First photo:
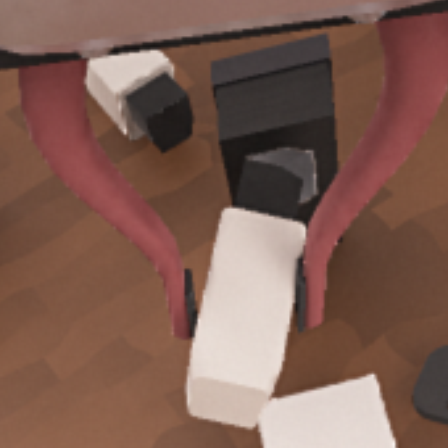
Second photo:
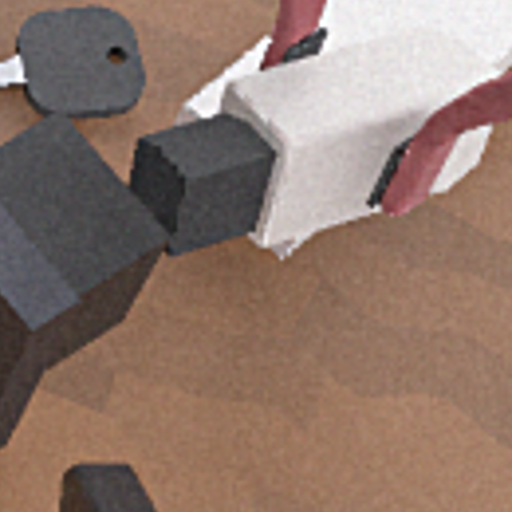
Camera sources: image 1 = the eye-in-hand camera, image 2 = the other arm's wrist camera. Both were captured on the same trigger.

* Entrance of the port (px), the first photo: (283, 180)
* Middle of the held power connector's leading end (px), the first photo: (269, 190)
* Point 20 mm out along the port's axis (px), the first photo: (289, 243)
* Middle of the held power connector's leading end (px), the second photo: (153, 192)
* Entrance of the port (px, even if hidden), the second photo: (92, 218)
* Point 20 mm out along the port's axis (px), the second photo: (192, 155)
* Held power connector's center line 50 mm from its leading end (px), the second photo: (432, 108)
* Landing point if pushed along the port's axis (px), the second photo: (113, 218)
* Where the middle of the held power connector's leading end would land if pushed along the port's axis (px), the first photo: (267, 166)

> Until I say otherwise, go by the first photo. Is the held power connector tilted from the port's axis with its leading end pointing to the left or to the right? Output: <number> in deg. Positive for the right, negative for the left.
13

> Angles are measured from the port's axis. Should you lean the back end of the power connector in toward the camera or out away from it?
toward

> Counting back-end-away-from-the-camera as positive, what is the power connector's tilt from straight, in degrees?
5 degrees

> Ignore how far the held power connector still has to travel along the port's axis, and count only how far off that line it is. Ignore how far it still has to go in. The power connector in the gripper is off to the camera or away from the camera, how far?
To the camera, 5 mm.

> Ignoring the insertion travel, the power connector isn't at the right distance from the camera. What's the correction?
Move it farther from the camera.

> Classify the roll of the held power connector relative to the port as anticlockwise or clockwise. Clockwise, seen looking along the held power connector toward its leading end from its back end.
Clockwise

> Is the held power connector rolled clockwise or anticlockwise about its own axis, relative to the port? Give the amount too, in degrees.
Clockwise, 18°

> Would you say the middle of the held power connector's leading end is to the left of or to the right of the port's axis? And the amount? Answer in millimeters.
Left, 3 mm

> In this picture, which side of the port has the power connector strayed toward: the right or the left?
It has strayed toward the left.

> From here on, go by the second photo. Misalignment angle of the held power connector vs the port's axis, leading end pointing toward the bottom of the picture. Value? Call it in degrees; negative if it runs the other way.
-14

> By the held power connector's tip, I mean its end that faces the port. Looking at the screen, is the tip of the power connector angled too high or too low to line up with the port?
Too high
